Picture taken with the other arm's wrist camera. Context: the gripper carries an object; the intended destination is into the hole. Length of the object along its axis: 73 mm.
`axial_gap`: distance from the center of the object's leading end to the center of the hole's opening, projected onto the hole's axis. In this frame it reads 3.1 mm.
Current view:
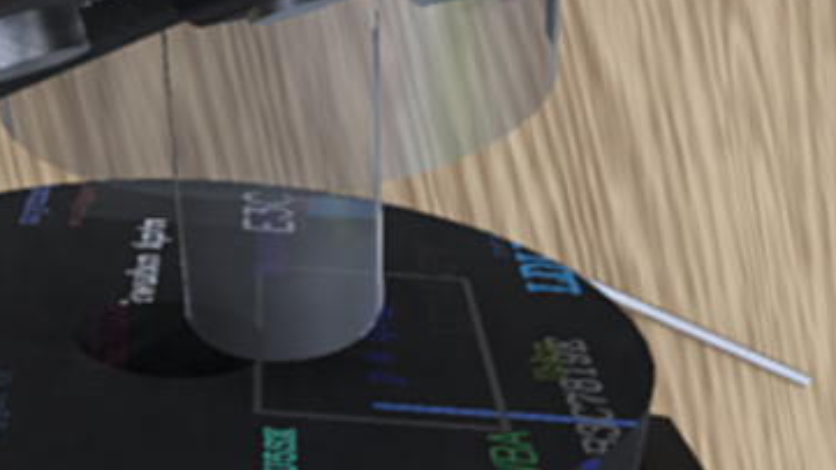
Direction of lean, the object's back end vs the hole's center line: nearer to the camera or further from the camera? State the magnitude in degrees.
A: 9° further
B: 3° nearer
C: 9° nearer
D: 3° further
C
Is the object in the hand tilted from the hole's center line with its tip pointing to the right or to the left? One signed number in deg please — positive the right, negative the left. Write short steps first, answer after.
Tip at (284, 310)
10 mm back along its center line: (277, 176)
If it were straight, that would be at (296, 167)
The difference has a component of 19.6 px to the left
At about 15.65 px/mm, that's 19.6 / 15.65 = 1.3 mm
Its back end leans asin(1.3 / 10) = 7° that way, so its tip points to the right
Answer: 7
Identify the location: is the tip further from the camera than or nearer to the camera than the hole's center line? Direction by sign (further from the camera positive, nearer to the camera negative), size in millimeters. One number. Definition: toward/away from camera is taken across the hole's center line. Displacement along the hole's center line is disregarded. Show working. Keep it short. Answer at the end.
Tip at (284, 310), hole at (170, 337)
Gap along the axis ≈ 3.1 mm
Pushed straight in, it lands at (280, 353)
Its miss has a component of 7.7 px nearer to the camera
Scale that way ≈ 5.83 px/mm
Offset = 7.7 / 5.83 = 1.3 mm
Answer: -1.3
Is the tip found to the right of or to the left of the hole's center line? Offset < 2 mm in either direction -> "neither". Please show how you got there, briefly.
Tip at (284, 310), hole at (170, 337)
Gap along the axis ≈ 3.1 mm
Pushed straight in, it lands at (280, 353)
Its miss has a component of 110.7 px to the right
Scale that way ≈ 14.71 px/mm
Offset = 110.7 / 14.71 = 7.5 mm
Answer: right
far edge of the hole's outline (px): (176, 301)
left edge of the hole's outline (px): (73, 330)
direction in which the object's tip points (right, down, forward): [0.10, 0.83, 0.54]
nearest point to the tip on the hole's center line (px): (173, 295)
